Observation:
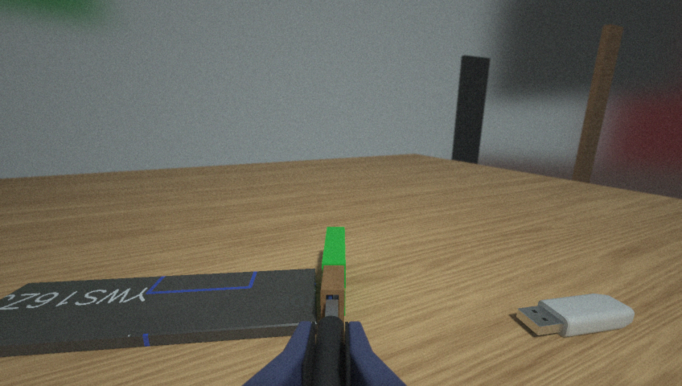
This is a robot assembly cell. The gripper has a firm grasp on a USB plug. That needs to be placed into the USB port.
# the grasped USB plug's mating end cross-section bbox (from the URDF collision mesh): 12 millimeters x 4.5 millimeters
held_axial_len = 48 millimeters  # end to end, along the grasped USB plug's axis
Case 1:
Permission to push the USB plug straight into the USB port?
Yes. It's lined up and straight, so guide it straight in.

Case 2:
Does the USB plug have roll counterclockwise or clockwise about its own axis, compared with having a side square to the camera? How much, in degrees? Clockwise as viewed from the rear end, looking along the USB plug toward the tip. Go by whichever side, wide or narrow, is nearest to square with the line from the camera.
Counterclockwise, 2.7°
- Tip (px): (332, 313)
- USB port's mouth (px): (332, 308)
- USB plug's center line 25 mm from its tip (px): (329, 368)
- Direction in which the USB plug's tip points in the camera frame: [0.00, -0.25, 0.97]
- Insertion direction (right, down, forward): [0.00, -0.25, 0.97]
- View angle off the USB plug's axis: 37.0°
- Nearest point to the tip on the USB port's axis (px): (332, 312)
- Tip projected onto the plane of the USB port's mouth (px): (332, 309)
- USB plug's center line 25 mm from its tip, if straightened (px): (329, 368)
